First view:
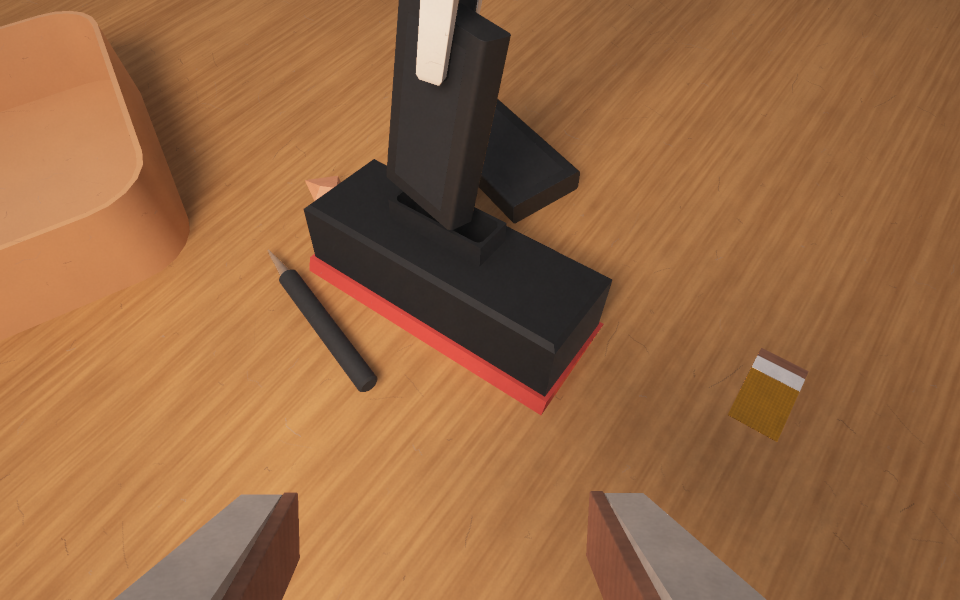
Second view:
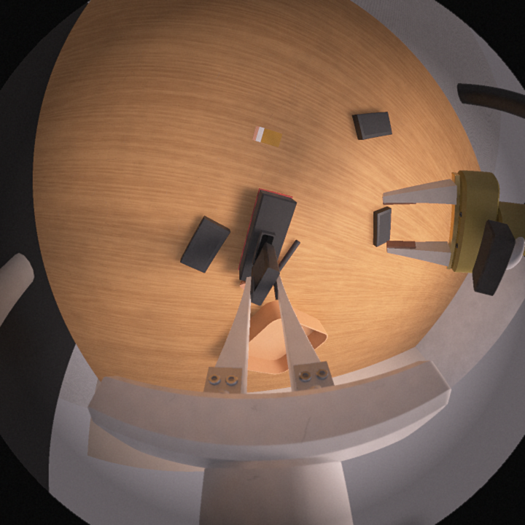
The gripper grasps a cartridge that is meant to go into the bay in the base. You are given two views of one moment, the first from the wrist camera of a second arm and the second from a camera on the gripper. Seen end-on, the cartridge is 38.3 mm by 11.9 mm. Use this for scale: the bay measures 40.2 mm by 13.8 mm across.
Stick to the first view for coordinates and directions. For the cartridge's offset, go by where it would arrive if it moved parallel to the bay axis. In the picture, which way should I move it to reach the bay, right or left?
right
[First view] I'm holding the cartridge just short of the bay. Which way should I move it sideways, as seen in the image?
Right.
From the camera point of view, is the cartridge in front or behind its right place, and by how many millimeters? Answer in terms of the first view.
Behind, 4.9 mm
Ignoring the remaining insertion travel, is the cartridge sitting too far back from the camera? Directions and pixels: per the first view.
Yes.
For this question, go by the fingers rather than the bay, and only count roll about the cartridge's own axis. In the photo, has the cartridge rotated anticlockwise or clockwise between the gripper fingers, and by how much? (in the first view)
It has rotated 29° clockwise between the fingers.
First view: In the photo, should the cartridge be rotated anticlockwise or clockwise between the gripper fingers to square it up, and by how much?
It should be rotated 29° anticlockwise between the fingers.
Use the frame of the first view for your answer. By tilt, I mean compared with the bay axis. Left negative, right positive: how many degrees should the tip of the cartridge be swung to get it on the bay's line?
8°
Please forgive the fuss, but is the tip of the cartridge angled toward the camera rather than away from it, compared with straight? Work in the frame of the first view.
Yes
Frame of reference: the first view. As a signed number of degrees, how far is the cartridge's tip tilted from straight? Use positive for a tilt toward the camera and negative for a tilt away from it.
+3°
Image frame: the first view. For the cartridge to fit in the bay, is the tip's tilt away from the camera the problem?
No
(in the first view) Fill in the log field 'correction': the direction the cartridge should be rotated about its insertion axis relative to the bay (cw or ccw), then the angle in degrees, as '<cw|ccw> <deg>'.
ccw 12
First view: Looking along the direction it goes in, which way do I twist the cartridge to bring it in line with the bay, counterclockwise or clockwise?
Twist it 12° counterclockwise.
